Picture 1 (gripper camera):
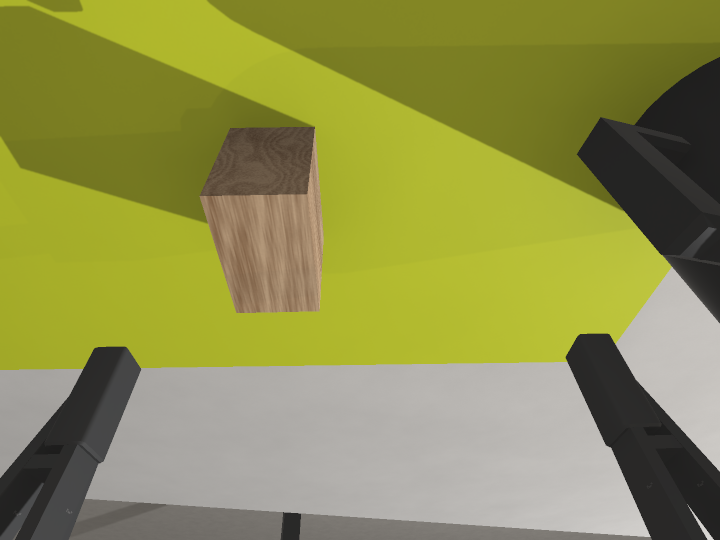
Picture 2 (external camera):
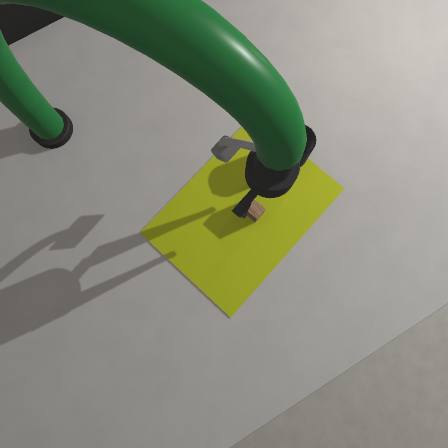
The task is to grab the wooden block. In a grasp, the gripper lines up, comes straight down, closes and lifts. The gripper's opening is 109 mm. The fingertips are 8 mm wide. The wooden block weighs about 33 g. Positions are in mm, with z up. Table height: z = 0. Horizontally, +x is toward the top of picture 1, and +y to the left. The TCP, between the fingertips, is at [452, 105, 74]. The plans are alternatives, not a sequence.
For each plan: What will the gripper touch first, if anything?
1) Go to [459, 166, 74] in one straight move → Nothing
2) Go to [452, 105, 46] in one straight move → Nothing
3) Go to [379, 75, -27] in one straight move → The table
